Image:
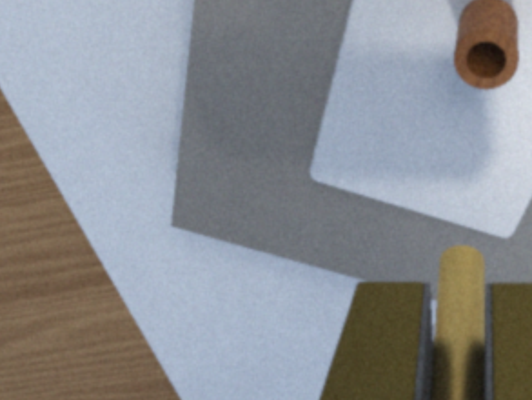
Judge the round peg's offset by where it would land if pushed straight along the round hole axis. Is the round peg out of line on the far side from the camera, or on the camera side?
On the far side from the camera, 18 mm.
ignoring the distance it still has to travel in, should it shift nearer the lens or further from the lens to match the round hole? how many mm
nearer the lens, 18 mm
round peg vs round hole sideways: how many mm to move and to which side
2 mm, right
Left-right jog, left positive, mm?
-2 mm
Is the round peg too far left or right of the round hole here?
left
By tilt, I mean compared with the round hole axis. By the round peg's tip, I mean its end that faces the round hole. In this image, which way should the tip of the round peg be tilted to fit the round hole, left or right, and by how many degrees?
Right, 2 degrees
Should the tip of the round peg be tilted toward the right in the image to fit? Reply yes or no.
yes
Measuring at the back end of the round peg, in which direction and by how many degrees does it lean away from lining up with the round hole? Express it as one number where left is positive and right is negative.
-2°
